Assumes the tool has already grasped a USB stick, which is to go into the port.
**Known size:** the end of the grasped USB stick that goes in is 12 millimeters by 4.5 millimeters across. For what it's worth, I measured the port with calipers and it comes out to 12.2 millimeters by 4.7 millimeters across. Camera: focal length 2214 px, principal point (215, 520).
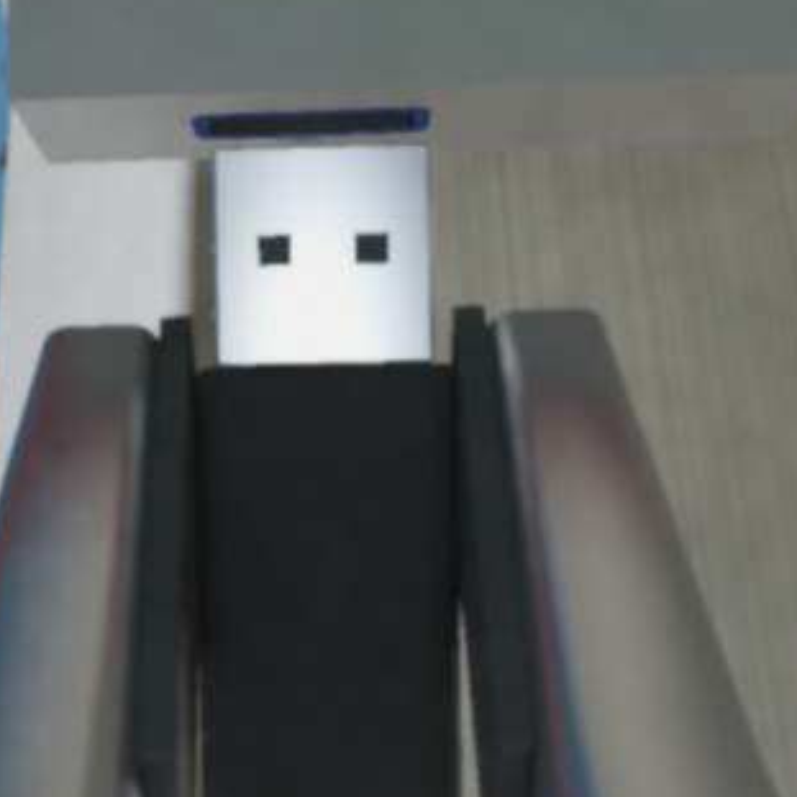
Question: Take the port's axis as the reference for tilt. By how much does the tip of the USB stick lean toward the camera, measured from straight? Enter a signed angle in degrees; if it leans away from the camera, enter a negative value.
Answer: 6°
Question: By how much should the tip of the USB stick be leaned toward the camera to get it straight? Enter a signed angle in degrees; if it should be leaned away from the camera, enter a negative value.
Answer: -6°
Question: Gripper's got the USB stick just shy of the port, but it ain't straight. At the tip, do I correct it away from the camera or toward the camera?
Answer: Away
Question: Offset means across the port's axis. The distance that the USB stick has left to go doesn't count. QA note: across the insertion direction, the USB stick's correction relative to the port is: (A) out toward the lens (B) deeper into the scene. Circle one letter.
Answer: B
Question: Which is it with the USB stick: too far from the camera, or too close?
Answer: Too close to the camera, 7.8 mm.
